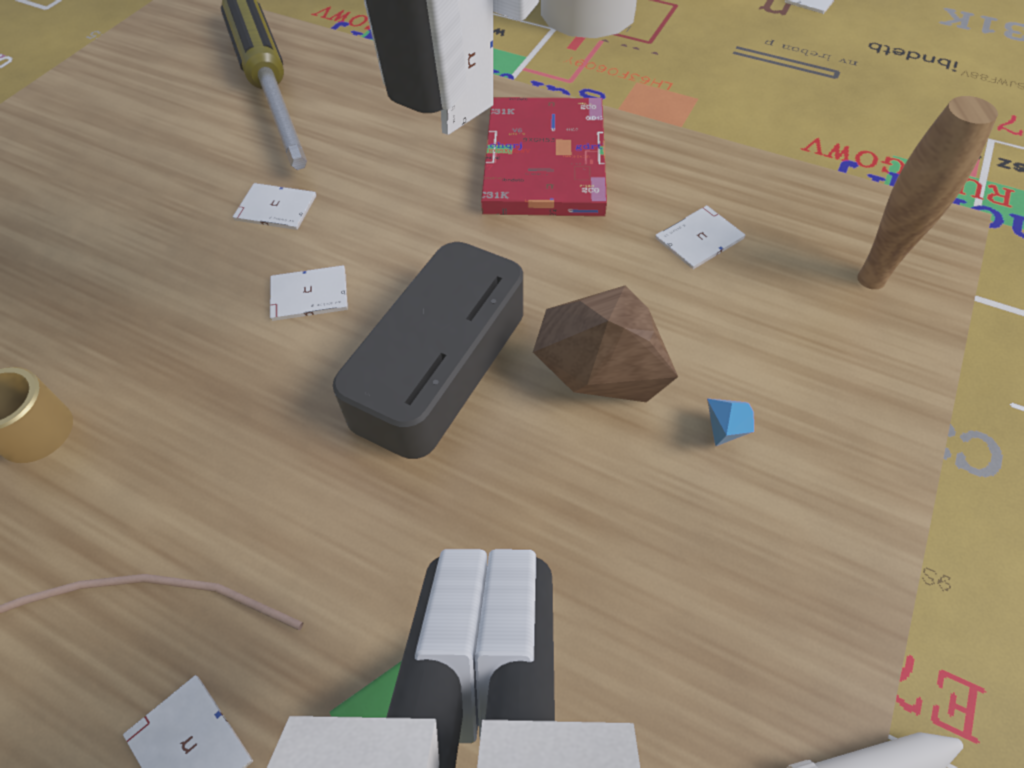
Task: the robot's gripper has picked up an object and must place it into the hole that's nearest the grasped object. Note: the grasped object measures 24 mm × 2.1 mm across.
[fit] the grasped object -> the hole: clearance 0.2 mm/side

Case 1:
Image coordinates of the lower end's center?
(468, 119)
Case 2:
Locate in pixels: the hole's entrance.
(484, 298)
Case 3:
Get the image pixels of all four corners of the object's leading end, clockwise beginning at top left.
(441, 133), (487, 103), (493, 105), (448, 135)
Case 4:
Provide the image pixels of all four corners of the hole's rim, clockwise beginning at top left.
(497, 276), (502, 278), (471, 321), (465, 318)
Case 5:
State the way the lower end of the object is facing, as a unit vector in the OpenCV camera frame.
[-0.01, 0.72, 0.69]
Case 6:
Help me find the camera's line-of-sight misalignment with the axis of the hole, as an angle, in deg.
41
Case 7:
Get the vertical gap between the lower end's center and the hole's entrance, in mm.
79.0
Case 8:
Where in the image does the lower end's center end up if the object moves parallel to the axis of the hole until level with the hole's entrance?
(481, 301)
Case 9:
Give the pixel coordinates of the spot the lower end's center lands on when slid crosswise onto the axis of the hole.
(472, 115)
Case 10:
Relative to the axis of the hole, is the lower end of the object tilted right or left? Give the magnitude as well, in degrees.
2 deg left
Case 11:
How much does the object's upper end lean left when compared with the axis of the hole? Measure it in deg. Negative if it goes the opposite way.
-2
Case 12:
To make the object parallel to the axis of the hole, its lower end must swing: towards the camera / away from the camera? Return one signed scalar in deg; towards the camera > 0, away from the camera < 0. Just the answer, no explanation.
-12
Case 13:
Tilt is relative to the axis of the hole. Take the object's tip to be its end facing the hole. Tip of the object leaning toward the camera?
Yes
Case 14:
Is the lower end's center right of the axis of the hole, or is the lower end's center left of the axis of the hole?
left
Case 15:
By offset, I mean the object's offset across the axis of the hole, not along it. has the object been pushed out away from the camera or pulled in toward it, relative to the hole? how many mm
pulled in toward the camera, 1.5 mm
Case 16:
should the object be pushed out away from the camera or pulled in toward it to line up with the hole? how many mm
pushed out away from the camera, 1.5 mm
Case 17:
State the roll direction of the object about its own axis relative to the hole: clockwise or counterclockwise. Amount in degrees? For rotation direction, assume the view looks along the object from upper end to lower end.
2 deg clockwise
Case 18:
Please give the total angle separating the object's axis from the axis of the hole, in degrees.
12
